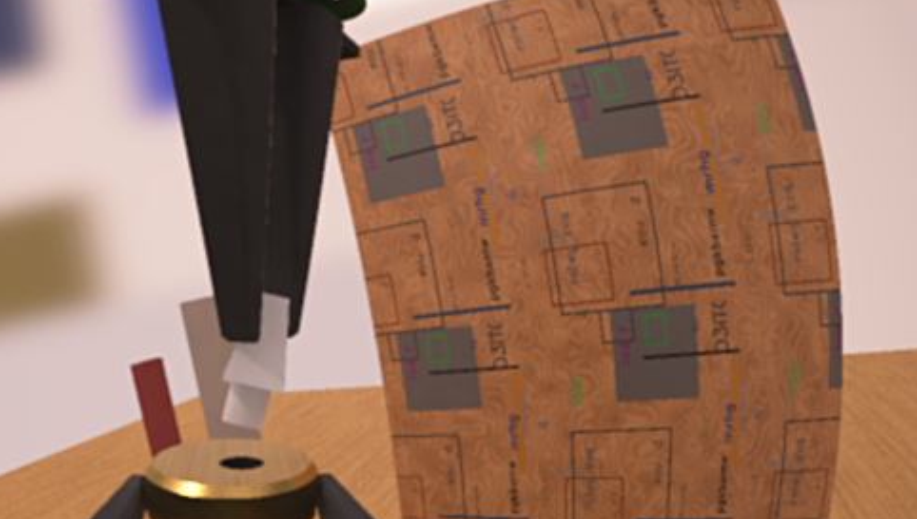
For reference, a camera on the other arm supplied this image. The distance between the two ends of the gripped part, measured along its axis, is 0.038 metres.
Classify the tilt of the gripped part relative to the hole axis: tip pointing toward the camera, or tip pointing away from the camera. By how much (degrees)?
toward, 10°
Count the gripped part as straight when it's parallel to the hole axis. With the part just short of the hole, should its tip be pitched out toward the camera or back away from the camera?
Back away from the camera
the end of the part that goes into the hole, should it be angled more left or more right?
right
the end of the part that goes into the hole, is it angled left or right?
left
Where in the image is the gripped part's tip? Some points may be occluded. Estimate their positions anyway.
(242, 425)
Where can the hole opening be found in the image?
(241, 462)
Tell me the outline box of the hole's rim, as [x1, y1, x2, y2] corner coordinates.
[219, 456, 263, 469]
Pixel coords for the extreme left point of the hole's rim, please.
(219, 462)
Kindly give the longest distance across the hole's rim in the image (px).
43 px
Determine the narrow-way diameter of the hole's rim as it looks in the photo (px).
13 px
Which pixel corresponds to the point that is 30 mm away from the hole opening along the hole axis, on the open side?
(241, 362)
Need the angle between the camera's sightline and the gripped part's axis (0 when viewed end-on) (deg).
87°
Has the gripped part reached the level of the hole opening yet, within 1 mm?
no
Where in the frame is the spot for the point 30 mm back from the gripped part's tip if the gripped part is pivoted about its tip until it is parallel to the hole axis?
(241, 322)
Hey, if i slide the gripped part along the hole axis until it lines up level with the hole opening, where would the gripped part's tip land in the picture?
(242, 463)
